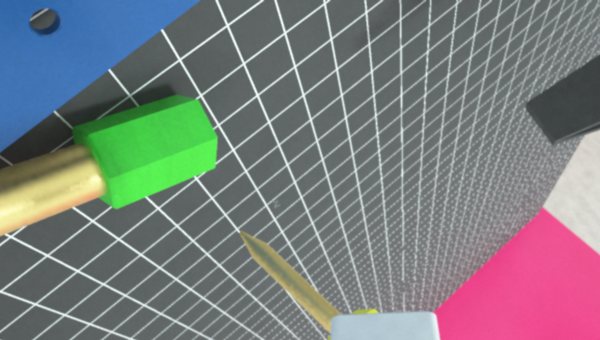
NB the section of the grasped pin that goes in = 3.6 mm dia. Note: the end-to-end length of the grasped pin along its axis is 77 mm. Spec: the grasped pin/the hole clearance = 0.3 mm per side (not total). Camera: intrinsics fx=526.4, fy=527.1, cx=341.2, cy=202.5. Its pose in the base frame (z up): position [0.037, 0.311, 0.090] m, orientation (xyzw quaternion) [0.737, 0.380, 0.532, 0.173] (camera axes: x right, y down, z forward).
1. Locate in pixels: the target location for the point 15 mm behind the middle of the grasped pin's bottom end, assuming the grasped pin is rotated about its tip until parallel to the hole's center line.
[290, 291]
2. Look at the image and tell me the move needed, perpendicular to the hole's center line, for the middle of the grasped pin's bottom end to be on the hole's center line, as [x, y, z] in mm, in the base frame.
[-35.0, -0.6, 0.0]
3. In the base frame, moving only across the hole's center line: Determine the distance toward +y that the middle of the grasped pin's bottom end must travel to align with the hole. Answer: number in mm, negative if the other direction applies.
-0.6
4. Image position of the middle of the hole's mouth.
[46, 23]
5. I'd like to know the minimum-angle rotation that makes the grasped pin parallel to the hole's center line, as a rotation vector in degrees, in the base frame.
[5, -2, 0]
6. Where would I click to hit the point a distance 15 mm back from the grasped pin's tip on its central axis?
[296, 286]
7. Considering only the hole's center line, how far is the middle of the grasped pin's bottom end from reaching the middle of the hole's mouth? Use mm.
27.5 mm
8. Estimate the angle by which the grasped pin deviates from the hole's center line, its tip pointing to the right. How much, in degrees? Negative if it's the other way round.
-5
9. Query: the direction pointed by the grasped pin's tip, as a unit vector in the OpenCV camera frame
[-0.72, -0.61, 0.34]
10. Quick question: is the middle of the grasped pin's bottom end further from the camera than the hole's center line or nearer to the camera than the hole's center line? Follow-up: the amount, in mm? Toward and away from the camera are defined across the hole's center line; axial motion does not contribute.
34.9 mm further
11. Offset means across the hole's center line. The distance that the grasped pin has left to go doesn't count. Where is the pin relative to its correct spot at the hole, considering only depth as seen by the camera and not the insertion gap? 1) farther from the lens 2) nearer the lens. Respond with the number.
1
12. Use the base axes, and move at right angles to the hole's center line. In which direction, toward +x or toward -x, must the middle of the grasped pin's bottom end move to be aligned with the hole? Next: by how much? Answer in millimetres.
35.0 mm -x
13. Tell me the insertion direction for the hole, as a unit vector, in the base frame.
[0.00, 0.00, -1.00]
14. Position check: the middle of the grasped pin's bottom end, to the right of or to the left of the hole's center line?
Right
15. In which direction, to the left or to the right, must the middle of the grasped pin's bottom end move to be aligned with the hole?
Left
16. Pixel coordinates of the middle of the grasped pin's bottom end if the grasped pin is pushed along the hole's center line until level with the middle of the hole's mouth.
[161, 140]
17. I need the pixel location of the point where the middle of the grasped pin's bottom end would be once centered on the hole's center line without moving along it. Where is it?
[145, 142]
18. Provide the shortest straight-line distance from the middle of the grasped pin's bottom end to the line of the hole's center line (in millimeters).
35.0
